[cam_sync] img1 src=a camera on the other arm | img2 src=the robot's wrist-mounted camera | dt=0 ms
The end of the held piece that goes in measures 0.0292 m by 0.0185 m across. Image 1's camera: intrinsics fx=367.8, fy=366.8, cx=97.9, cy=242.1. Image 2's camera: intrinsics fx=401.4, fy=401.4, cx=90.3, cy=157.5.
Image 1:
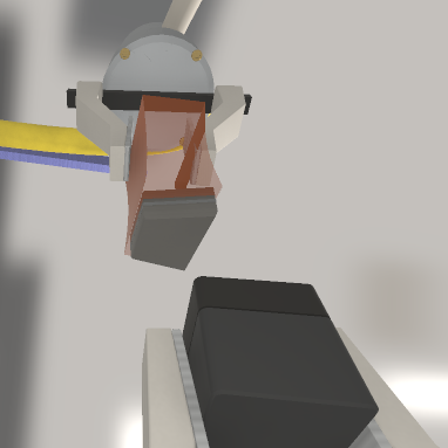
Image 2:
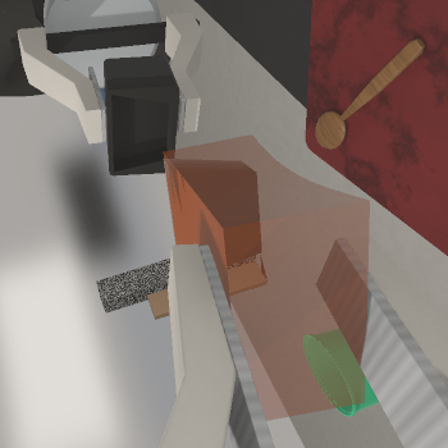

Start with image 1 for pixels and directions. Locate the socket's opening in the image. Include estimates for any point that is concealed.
(235, 337)

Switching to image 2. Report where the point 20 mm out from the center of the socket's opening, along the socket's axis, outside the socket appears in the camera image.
(150, 173)

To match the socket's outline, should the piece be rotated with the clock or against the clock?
with

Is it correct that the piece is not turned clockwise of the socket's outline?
Yes

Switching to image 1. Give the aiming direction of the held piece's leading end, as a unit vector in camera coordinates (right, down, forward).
[-0.05, 0.81, -0.58]

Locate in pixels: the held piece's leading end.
(168, 243)

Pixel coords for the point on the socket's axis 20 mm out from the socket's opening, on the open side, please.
(220, 276)

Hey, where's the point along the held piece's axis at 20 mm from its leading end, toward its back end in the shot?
(164, 192)

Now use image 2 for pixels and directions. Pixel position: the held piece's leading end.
(206, 204)

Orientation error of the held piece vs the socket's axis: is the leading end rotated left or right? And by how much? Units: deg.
left, 8°

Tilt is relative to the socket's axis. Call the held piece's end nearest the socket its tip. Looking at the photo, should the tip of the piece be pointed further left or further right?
It should be pointed further right.

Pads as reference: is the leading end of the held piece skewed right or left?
left

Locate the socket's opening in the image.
(142, 134)

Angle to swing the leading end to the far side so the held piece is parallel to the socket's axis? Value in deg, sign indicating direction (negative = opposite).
-17

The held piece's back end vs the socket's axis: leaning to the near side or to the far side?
near side

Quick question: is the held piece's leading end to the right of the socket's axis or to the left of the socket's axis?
right

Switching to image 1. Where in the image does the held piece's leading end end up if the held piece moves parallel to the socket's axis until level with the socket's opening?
(175, 333)

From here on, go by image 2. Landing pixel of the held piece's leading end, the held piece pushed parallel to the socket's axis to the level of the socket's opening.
(181, 133)

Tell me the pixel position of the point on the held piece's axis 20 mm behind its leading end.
(237, 243)
